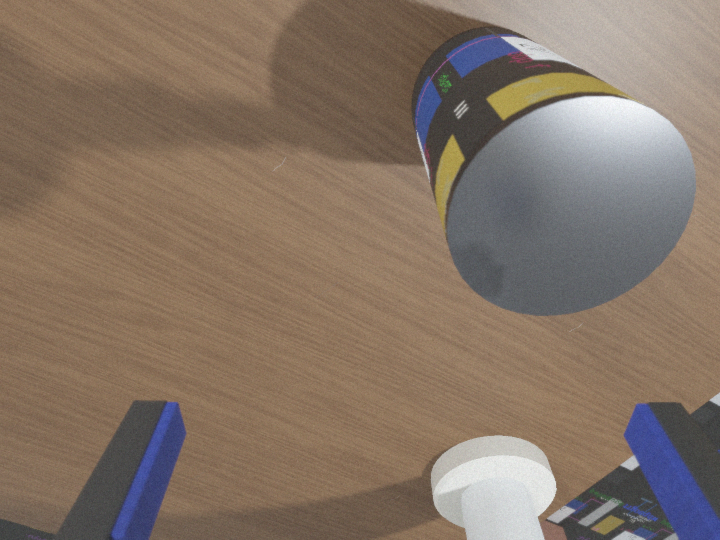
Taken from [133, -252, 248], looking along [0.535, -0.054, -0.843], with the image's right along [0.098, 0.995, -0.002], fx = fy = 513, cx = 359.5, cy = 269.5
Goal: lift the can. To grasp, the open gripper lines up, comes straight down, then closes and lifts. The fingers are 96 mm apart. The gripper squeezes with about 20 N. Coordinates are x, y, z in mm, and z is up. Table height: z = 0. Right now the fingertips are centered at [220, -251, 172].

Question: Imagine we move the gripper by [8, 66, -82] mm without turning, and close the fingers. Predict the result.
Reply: It slips out as the fingers close.
